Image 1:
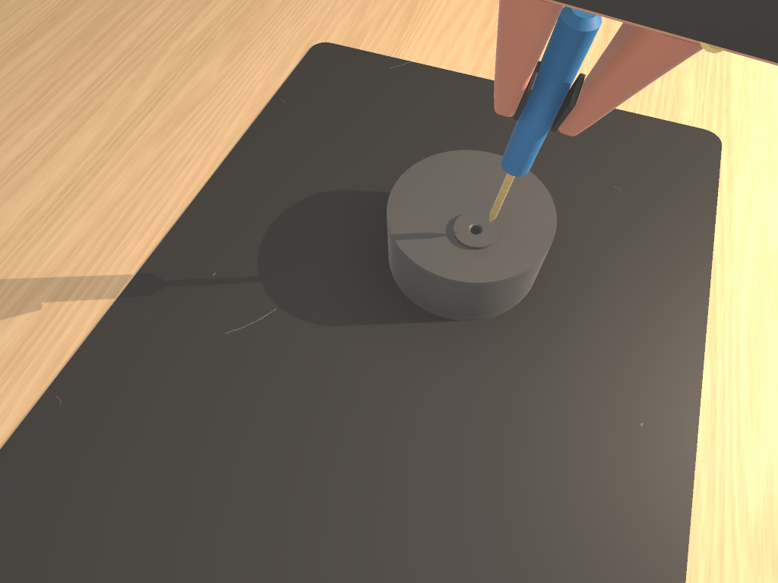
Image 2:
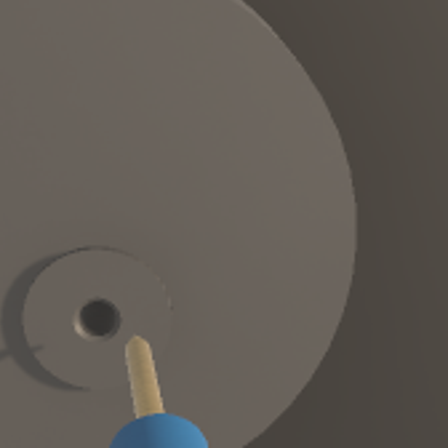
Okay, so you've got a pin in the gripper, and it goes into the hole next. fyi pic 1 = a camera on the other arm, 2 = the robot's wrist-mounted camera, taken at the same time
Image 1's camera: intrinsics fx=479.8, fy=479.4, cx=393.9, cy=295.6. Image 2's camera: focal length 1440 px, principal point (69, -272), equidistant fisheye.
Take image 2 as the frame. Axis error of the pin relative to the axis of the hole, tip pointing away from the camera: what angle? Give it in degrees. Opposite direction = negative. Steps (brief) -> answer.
If it were straight, the pin would be seen about 17° from end-on
It's seen about 21° from end-on
Its tail end leans 21 - 17 = 4° away from the camera, so its tip points toward the camera
Answer: -4
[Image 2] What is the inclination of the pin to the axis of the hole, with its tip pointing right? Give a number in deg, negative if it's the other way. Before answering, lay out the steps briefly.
Tip at (135, 337)
30 mm back along its center line: (152, 429)
If it were straight, that would be at (124, 412)
The difference has a component of 30.8 px right
At about 9.2 px/mm, that's 30.8 / 9.2 = 3.3 mm
Its tail end leans asin(3.3 / 30) = 6° that way, so its tip points left
Answer: -6
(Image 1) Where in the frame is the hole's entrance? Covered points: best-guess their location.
(475, 229)
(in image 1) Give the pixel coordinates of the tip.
(490, 221)
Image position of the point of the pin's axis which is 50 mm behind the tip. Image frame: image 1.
(526, 140)
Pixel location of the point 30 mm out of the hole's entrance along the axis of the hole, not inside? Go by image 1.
(485, 182)
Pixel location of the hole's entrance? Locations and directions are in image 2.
(97, 320)
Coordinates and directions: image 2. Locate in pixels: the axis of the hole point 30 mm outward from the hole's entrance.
(80, 390)
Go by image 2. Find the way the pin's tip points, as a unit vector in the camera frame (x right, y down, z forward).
[-0.02, 0.07, 1.00]
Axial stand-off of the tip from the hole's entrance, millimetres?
7.2 mm
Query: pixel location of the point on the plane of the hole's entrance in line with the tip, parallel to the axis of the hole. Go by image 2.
(137, 322)
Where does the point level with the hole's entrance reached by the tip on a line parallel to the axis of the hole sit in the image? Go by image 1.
(487, 232)
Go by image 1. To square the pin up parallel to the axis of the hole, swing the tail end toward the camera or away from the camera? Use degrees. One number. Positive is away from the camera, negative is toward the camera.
4
